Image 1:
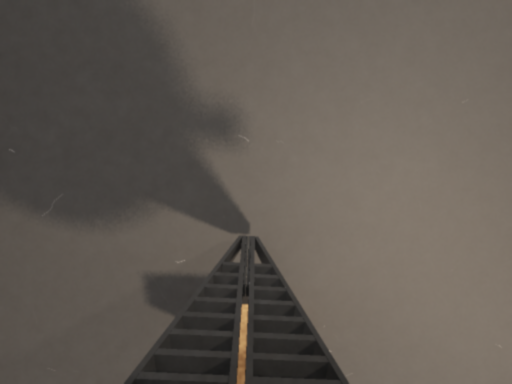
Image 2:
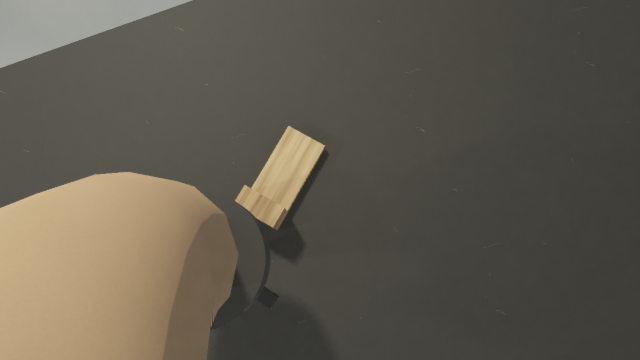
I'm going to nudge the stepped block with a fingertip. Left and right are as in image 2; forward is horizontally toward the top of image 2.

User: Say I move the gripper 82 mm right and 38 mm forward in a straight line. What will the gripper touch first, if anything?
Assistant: The stepped block
